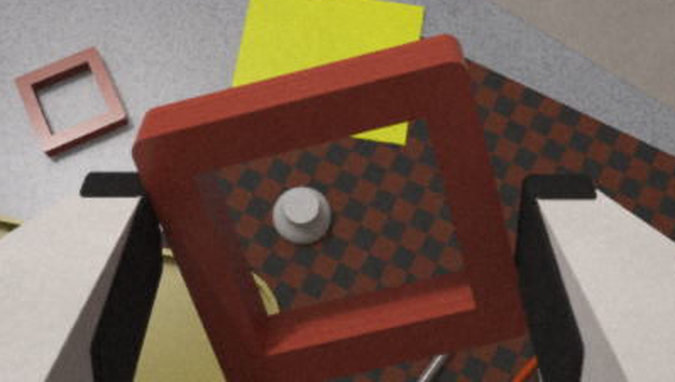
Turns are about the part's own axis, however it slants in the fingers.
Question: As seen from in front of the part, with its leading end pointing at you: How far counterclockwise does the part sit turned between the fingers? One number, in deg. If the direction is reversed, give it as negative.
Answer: -16
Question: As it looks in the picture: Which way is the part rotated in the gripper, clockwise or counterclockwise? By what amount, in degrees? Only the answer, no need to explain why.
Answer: Counterclockwise, 16 deg
